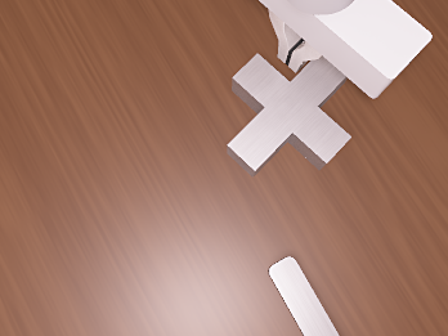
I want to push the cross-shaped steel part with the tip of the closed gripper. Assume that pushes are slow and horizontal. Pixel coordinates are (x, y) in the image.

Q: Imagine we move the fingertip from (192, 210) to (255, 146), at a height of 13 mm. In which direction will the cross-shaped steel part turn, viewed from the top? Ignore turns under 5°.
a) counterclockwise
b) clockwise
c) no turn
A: c
